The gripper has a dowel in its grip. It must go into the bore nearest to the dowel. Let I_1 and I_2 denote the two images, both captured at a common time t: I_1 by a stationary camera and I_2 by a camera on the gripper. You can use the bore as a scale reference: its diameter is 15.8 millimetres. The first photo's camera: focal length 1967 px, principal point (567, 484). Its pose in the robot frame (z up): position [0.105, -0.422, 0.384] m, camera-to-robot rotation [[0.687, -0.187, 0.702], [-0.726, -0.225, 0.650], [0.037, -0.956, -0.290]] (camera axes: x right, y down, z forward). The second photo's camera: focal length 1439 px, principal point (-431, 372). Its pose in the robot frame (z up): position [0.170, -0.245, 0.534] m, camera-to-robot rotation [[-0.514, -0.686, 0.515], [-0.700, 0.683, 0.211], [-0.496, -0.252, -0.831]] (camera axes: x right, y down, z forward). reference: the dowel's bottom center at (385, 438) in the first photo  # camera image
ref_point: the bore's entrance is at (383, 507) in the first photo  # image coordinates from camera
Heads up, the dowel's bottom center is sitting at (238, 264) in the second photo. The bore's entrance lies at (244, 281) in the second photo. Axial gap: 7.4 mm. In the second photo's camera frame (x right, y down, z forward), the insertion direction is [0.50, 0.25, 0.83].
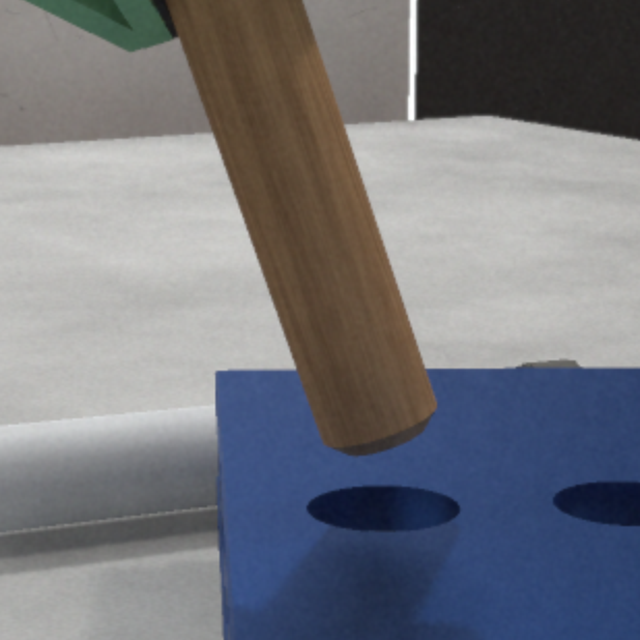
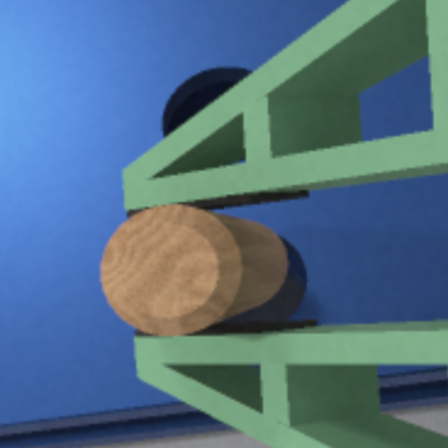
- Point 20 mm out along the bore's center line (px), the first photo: (385, 317)
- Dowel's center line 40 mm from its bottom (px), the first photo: (254, 56)
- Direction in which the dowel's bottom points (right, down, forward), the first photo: [0.29, 0.91, 0.31]
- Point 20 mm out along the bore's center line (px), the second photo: (228, 234)
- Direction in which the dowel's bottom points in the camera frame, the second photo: [0.49, -0.07, 0.87]
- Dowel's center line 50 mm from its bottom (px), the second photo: (196, 268)

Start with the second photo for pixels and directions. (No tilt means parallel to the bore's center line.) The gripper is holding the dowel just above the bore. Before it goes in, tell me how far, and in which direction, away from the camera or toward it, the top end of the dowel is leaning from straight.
18.3 degrees, toward the camera

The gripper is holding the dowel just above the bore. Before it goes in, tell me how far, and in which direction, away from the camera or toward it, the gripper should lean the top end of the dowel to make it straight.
18.3 degrees, away from the camera
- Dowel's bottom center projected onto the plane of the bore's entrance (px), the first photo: (384, 507)
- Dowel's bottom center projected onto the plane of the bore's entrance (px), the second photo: (244, 281)
